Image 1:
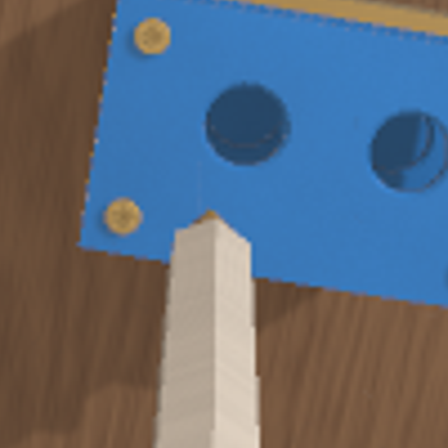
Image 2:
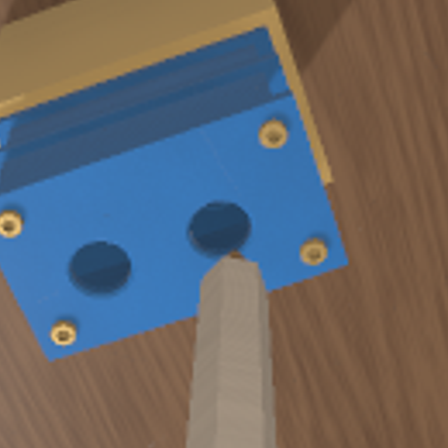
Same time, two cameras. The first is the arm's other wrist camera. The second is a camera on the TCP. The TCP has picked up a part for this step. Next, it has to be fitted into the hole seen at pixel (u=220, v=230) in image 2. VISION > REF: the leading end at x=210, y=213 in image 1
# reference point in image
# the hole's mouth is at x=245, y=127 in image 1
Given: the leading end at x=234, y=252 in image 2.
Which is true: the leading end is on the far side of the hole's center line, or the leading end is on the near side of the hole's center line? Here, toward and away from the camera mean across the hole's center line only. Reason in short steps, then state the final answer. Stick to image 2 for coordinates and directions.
Leading end at x=234, y=252, hole at x=220, y=230
Gap along the axis ≈ 23.1 mm
Pushed straight in, it lands at x=222, y=186
Its miss has a component of 42.9 px to the near side
Scale that way ≈ 4.93 px/mm
Offset = 42.9 / 4.93 = 8.7 mm
Final answer: near side
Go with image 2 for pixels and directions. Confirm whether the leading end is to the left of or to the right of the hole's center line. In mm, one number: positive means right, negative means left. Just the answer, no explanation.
1.6
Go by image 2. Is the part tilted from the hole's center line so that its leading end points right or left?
right
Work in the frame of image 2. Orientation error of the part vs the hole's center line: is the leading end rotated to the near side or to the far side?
far side
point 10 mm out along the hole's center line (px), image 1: x=245, y=136
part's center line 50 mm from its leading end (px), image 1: x=205, y=420
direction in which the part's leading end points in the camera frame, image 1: [0.02, -0.26, 0.97]
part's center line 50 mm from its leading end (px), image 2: x=232, y=408
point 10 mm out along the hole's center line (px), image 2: x=225, y=258
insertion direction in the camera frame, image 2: [-0.08, -0.41, 0.91]
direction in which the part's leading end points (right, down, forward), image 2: [0.02, -0.26, 0.97]
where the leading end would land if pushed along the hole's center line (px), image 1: x=213, y=182
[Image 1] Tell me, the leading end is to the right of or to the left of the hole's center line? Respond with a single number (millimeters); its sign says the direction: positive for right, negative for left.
-4.3
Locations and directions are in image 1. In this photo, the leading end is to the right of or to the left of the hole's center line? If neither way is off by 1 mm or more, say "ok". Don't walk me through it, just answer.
left
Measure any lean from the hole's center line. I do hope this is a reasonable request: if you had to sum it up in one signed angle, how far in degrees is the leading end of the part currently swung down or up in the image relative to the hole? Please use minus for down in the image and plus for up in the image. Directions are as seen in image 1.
+11°
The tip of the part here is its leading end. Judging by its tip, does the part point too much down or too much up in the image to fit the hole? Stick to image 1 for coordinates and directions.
up
